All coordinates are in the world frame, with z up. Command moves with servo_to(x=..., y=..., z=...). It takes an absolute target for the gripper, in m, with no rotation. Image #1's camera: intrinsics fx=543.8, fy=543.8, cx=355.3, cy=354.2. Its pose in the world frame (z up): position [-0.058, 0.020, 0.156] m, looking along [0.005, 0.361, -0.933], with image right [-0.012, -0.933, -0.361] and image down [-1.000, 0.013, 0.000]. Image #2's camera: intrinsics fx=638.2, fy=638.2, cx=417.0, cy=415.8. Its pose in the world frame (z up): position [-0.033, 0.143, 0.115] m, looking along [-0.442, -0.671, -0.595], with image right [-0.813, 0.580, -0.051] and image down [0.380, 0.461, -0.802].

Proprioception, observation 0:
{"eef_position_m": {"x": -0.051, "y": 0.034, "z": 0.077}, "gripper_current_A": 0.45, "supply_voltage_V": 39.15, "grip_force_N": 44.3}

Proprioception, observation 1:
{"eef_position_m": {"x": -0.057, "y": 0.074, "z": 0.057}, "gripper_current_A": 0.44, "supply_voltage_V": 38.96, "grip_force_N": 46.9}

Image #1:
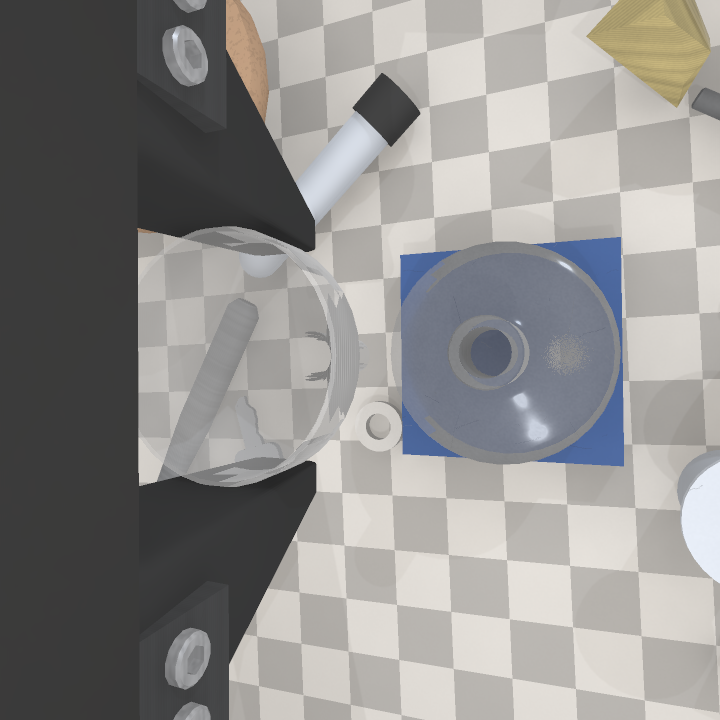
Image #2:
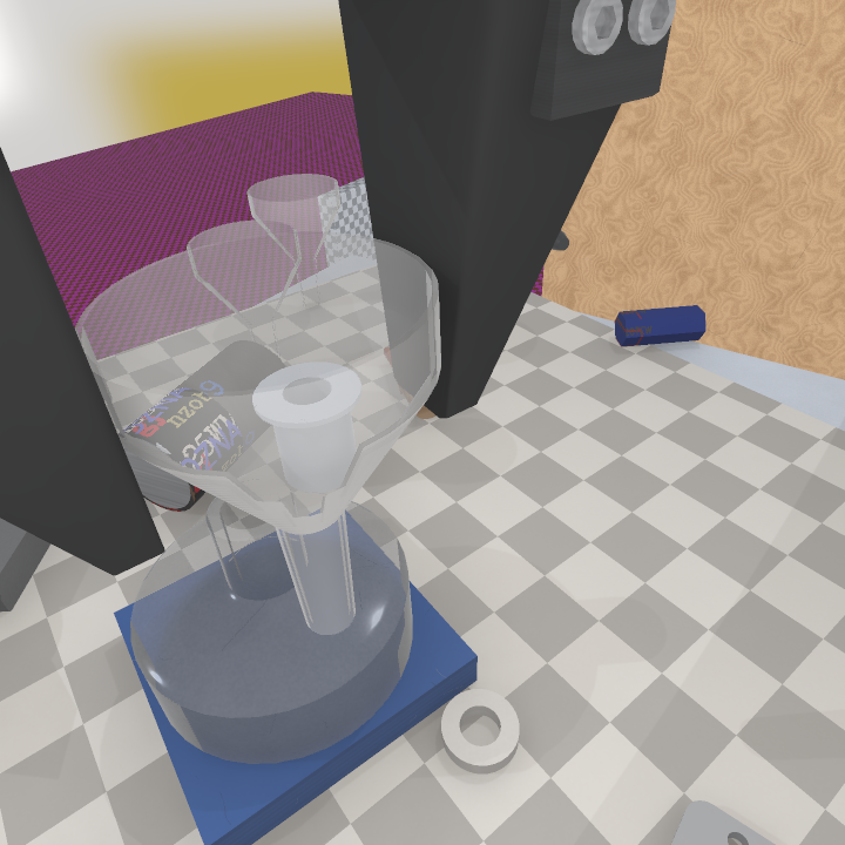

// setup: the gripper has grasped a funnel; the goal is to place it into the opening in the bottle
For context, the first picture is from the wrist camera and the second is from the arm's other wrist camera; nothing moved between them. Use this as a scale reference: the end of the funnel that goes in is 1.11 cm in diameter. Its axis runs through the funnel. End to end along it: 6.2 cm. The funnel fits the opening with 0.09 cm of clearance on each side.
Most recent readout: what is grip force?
46.9 N
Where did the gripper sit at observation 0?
{"x": -0.051, "y": 0.034, "z": 0.077}
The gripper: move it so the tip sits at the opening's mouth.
servo_to(x=-0.057, y=0.039, z=0.057)
